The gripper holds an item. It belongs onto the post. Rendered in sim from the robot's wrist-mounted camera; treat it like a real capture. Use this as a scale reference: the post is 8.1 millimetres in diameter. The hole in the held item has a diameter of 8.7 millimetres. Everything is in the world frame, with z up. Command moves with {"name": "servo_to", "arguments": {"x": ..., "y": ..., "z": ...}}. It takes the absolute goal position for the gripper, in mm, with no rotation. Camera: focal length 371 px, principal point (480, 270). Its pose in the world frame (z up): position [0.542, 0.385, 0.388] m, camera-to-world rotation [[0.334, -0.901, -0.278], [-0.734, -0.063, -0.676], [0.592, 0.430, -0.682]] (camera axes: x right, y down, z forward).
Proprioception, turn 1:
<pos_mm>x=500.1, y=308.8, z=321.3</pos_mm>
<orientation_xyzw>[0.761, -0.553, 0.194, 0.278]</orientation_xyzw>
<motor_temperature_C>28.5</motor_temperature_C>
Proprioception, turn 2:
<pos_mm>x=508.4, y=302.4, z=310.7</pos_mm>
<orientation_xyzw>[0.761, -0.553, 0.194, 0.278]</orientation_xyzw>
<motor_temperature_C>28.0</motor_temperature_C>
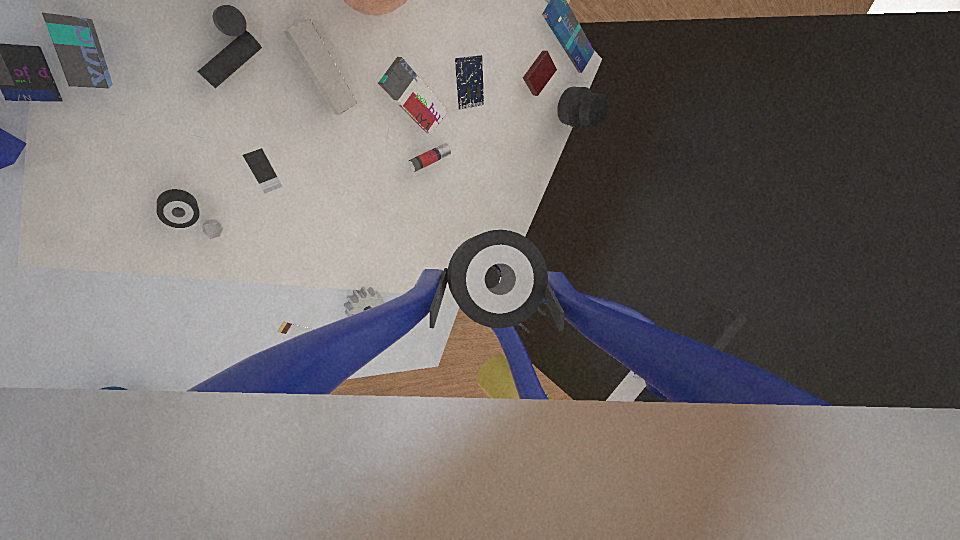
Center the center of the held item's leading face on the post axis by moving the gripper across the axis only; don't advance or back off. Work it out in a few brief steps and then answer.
Now at x=508.4, y=302.4, z=310.7
Move by x=0.0, y=-0.1, z=0.1
x: 508.4 + 0.0 = 508.4
y: 302.4 - 0.1 = 302.3
z: 310.7 + 0.1 = 310.8
So: {"name": "servo_to", "arguments": {"x": 508.4, "y": 302.3, "z": 310.8}}
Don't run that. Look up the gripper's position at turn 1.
x=500.1, y=308.8, z=321.3
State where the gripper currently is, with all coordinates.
x=508.4, y=302.4, z=310.7
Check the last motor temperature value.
28.0 C
